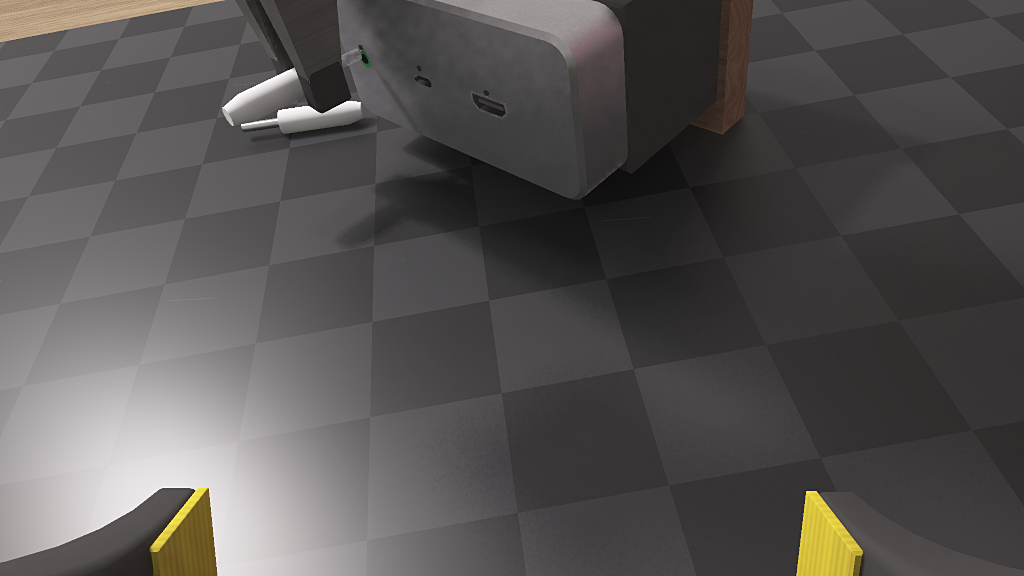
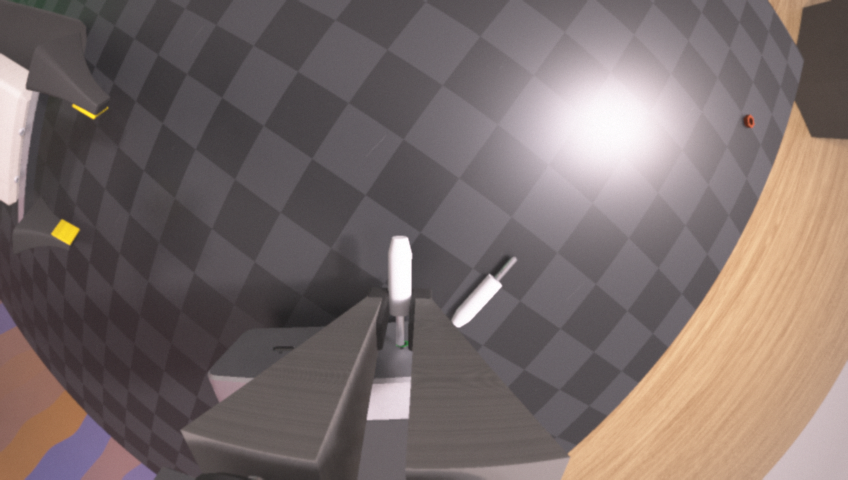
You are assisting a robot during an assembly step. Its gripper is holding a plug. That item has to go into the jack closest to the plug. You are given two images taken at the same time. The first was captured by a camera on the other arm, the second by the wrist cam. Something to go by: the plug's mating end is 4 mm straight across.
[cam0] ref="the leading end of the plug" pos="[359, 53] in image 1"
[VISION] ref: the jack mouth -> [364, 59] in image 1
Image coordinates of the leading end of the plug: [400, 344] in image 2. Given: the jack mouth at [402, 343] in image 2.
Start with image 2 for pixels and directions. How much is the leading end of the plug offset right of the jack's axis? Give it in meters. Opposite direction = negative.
-0.0012
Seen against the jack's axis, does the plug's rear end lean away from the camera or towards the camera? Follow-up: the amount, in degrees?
Towards, 1°
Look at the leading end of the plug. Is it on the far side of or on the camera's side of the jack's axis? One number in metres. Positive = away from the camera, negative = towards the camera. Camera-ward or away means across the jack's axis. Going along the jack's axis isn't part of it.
-0.0033
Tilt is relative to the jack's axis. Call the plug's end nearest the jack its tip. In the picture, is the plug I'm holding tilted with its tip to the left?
Yes
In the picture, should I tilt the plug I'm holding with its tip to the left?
No
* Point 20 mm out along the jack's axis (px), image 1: [322, 83]
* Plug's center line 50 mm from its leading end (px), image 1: [238, 111]
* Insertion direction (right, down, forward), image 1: [0.67, -0.58, 0.46]
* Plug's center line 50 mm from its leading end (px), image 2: [399, 246]
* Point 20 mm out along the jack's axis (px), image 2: [397, 308]
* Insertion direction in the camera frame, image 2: [0.10, 0.97, 0.22]
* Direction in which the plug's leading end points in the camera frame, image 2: [-0.02, 0.97, 0.23]
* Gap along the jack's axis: 0.0017 m
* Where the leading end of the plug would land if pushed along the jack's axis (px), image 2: [400, 347]
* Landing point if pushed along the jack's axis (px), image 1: [363, 51]
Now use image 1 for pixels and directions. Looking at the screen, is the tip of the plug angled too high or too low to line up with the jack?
Too low
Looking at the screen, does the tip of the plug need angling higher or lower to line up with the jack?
Higher
